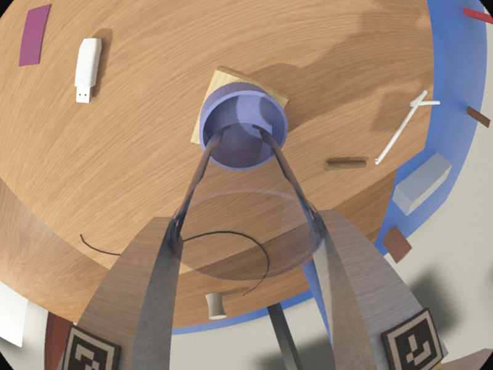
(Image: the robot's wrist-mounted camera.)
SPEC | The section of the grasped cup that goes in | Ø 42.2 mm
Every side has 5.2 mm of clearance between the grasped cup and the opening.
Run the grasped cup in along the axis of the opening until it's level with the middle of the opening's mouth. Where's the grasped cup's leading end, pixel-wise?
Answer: [237, 142]
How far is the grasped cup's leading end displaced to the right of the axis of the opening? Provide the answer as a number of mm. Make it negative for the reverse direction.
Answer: -6
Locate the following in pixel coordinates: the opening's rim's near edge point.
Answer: [232, 96]
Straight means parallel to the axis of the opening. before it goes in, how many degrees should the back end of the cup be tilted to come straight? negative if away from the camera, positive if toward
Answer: -8.5°
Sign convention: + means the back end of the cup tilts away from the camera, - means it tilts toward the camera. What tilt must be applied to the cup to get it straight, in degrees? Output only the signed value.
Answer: +8.5
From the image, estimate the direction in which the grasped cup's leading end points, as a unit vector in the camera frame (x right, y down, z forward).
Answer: [-0.04, -0.61, 0.80]
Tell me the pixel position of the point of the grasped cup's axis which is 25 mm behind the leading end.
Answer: [243, 186]
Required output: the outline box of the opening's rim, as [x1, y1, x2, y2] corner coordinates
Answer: [202, 94, 284, 167]
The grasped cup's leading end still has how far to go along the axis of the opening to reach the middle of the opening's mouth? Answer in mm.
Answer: 18 mm
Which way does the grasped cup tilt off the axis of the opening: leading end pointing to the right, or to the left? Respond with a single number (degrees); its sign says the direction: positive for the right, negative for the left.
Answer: 6.8
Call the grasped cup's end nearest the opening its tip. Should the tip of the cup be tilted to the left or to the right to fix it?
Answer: The tip should be tilted to the left.
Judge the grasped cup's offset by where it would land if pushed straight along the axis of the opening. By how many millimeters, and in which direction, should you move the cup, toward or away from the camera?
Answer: 4 mm toward the camera
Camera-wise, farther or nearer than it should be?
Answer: Farther
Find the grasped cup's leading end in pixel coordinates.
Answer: [242, 158]
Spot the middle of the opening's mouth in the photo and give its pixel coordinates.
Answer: [245, 134]
